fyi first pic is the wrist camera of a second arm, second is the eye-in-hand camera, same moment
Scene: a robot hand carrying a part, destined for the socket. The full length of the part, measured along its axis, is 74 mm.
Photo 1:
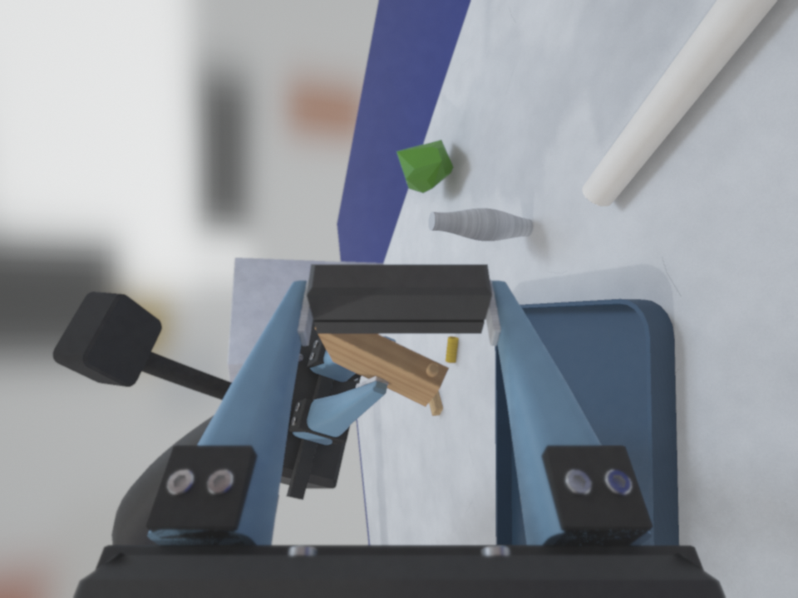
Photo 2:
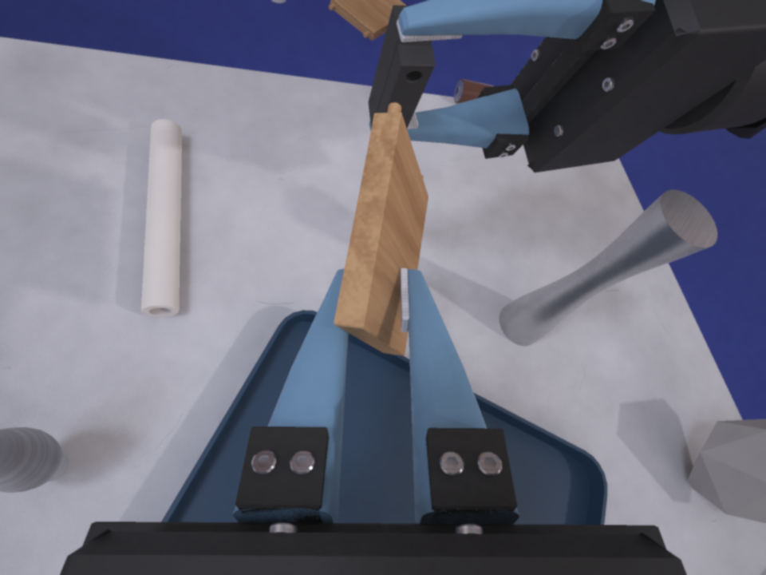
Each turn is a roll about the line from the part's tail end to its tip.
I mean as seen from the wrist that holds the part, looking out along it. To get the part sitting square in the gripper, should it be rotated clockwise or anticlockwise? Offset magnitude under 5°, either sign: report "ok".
Clockwise

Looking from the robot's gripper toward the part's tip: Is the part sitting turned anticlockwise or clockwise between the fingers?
Anticlockwise

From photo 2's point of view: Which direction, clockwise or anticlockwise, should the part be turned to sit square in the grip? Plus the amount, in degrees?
15° clockwise
